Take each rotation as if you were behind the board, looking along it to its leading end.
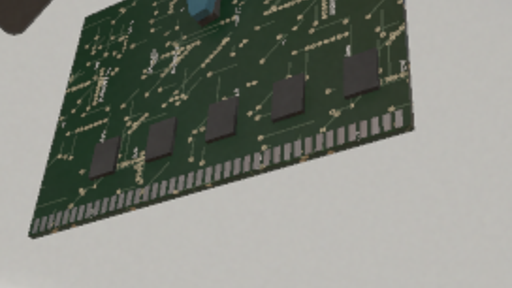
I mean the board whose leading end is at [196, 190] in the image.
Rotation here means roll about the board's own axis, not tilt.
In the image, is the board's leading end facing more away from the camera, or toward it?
Toward
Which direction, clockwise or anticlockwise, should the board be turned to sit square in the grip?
Clockwise
